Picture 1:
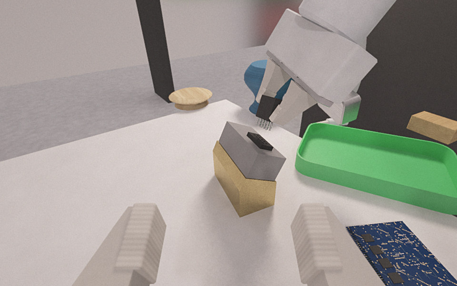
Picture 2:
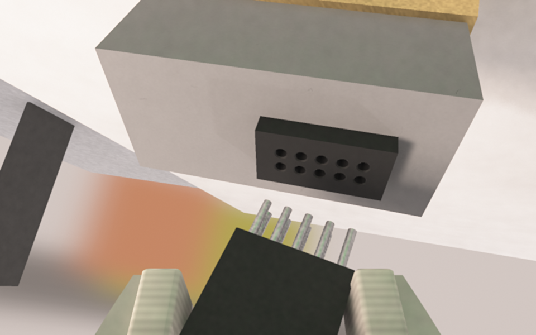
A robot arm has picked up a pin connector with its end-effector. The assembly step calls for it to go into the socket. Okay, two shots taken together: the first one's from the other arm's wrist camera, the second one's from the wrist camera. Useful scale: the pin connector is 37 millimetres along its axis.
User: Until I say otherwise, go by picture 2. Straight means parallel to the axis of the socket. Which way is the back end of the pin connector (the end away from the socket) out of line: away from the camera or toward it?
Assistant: Away from the camera
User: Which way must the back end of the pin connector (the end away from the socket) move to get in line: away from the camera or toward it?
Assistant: Toward it
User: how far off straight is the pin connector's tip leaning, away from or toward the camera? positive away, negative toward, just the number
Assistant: -3°
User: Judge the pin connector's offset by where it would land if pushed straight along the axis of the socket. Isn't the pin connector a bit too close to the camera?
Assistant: No
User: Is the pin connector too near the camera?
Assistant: No
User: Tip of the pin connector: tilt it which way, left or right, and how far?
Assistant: 10° to the left
